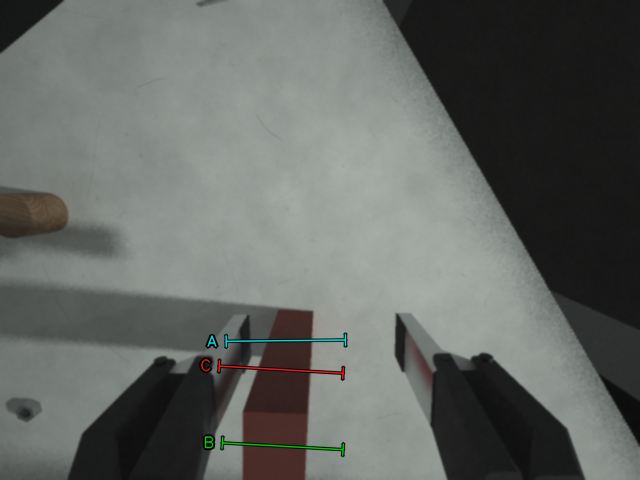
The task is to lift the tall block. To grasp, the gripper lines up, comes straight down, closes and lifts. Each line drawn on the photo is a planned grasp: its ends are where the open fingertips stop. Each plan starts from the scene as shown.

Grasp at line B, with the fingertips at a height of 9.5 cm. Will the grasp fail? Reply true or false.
false

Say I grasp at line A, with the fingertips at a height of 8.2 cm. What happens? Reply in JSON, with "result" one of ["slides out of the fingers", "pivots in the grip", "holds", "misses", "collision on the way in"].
{"result": "slides out of the fingers"}
